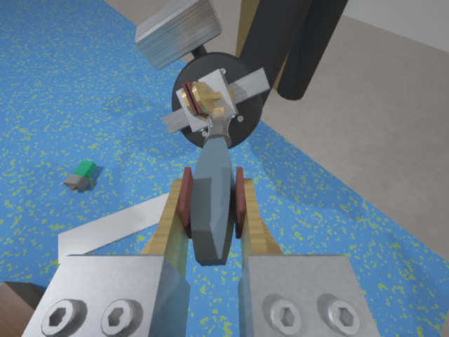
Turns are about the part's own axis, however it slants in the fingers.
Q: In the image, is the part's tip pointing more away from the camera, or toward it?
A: away

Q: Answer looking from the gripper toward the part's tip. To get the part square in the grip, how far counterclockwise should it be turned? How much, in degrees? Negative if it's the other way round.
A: -12
